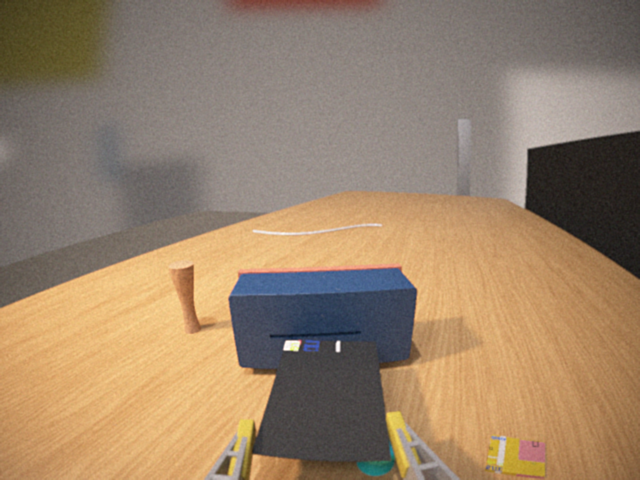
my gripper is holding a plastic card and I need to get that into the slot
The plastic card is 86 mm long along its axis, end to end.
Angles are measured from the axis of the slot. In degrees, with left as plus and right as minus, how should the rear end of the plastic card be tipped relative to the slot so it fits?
-7°
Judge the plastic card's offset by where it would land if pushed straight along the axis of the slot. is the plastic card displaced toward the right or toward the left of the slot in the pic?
toward the right
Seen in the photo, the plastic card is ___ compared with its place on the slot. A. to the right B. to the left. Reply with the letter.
A
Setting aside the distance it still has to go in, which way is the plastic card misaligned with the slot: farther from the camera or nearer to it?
Farther
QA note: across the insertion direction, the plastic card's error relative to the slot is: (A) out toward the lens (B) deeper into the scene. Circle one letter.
B
